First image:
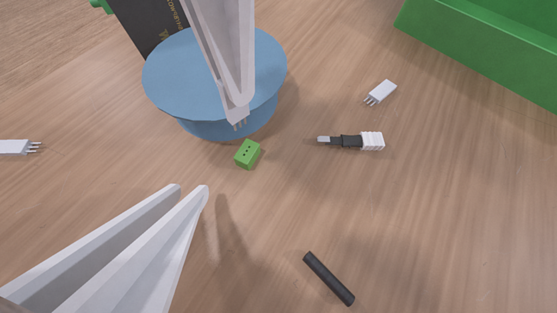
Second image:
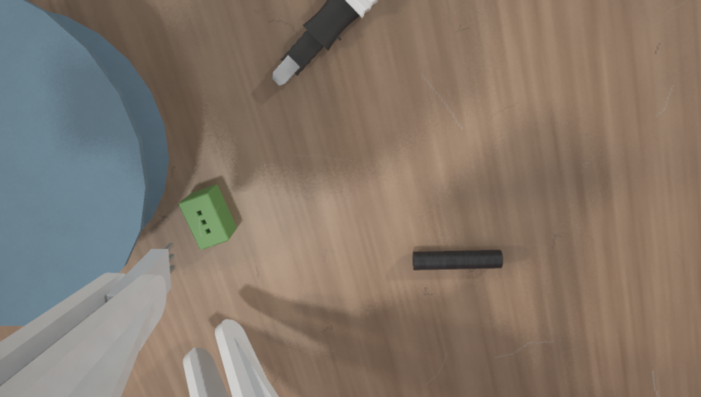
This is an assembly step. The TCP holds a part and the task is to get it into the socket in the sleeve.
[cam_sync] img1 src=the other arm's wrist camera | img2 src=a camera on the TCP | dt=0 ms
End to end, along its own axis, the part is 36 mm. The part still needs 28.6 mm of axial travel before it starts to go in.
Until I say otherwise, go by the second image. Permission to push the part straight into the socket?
No. Tilt the part's back end 3° to the left, pivoting on its tip. Roll it 22° anticlockwise, as seen from its back end. Then guide it straight in.

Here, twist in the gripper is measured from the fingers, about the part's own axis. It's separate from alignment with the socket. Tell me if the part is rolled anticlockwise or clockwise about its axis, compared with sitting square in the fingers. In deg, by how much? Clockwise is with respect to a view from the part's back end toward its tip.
0°
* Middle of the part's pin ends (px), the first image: [240, 126]
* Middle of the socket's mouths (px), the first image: [246, 150]
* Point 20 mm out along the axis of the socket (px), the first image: [242, 135]
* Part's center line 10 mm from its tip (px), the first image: [238, 116]
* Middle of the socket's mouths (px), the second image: [203, 222]
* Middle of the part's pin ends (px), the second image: [172, 255]
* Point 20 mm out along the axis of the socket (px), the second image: [183, 244]
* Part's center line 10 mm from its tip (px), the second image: [160, 270]
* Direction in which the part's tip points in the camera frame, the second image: [-0.01, -0.28, 0.96]
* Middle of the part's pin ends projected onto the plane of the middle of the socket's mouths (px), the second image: [203, 222]
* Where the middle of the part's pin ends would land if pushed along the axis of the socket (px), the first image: [246, 150]
